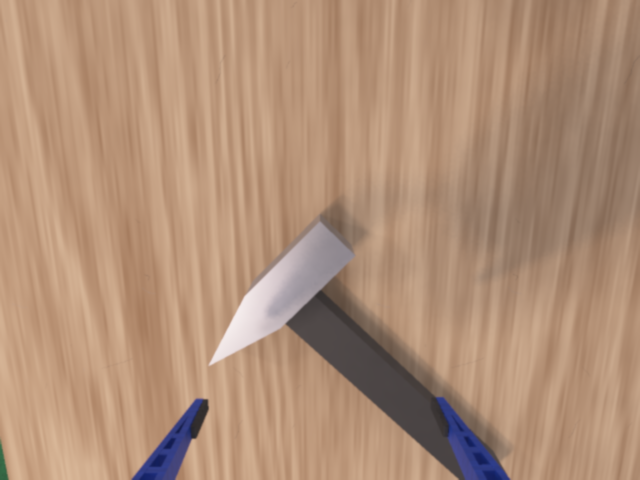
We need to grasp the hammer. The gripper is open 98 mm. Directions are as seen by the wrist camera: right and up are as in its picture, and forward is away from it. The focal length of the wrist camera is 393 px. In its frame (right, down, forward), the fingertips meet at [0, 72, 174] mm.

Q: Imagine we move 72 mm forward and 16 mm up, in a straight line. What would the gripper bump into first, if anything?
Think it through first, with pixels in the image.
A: Path of the gripper's tip: [319, 403] to [319, 330]
Height above the table: 80 mm to 7 mm
After 55 mm, a finger hits the hammer at [233, 342].
Answer: The hammer

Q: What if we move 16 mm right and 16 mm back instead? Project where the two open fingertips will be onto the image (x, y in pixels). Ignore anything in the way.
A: [238, 420] and [481, 418]

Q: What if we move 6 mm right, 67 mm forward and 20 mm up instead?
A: [249, 326] and [409, 325]

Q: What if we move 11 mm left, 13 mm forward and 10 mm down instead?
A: [193, 412] and [400, 411]

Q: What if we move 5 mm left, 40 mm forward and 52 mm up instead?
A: [219, 276] and [399, 275]
